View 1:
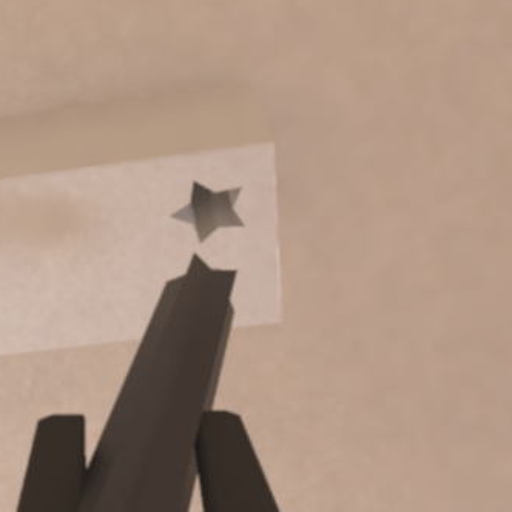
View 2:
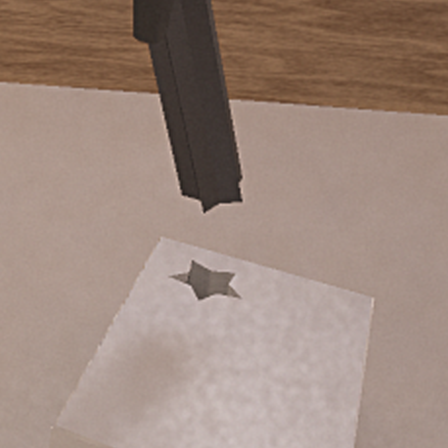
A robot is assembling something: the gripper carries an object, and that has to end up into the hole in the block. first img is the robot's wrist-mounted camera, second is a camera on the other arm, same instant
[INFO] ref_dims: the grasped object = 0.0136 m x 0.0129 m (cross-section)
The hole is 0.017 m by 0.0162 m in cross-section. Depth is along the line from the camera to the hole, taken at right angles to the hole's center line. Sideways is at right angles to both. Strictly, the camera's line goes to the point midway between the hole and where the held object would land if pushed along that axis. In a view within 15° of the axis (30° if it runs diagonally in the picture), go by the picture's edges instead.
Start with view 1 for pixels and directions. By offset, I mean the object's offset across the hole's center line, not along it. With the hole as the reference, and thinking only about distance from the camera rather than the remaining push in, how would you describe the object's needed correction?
Further from the camera

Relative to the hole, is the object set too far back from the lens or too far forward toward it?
Too far forward toward the lens, 2 mm.

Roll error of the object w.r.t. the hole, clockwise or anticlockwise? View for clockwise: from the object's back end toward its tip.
clockwise

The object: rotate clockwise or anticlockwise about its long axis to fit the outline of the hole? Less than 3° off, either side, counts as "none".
anticlockwise

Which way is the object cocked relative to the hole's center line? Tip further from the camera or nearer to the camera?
further

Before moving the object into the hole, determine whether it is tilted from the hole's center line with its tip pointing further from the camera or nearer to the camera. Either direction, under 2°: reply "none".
further

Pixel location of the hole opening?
(209, 211)

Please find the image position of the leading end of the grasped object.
(204, 286)

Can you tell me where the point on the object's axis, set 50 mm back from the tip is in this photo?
(147, 464)

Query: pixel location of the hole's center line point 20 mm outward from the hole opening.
(224, 272)

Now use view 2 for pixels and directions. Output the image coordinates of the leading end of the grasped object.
(215, 192)

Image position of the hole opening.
(207, 281)

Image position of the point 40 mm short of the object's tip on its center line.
(183, 34)

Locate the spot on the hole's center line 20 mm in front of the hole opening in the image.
(223, 207)

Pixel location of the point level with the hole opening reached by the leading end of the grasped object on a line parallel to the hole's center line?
(194, 288)

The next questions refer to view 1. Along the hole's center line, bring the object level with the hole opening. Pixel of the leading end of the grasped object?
(188, 206)
